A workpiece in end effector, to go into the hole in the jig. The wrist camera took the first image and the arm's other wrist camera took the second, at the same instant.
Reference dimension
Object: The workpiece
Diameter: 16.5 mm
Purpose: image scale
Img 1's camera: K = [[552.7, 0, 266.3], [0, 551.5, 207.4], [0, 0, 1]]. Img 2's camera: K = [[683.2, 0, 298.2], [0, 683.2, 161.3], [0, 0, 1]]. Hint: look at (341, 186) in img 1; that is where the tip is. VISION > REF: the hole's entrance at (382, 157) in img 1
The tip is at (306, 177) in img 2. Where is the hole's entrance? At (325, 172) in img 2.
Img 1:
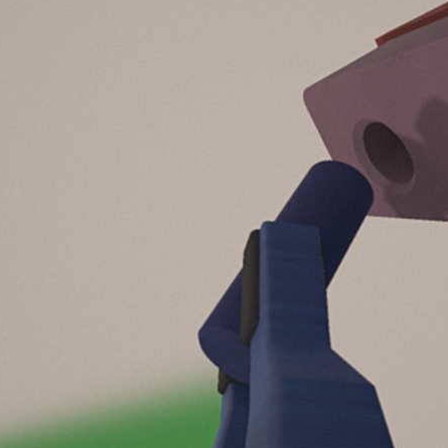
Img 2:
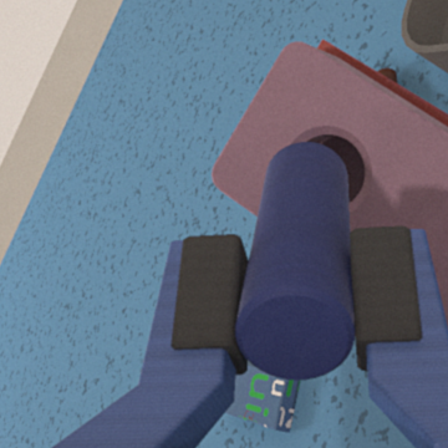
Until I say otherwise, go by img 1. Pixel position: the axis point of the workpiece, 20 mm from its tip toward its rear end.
(304, 246)
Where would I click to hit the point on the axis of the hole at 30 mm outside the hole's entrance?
(282, 223)
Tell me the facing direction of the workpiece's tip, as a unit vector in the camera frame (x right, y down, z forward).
[0.46, -0.65, 0.60]
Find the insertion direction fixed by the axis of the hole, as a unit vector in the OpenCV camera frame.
[0.79, -0.51, 0.33]
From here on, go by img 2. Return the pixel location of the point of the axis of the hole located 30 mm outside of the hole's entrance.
(285, 183)
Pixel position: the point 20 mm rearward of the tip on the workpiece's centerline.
(302, 228)
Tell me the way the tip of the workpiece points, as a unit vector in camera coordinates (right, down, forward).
[0.04, -0.43, 0.90]
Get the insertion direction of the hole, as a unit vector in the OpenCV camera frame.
[0.28, -0.05, 0.96]
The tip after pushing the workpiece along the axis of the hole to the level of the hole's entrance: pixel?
(322, 173)
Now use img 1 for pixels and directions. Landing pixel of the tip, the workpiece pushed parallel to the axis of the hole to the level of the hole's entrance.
(381, 159)
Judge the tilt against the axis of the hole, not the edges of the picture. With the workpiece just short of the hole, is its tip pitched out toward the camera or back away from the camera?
Back away from the camera
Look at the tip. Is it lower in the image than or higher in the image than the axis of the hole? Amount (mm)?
0.4 mm lower
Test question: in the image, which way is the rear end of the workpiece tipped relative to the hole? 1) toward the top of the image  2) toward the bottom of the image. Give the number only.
2
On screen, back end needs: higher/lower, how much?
Higher, 18°
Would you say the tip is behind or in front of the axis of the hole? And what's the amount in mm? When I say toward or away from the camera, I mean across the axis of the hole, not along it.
0.7 mm behind
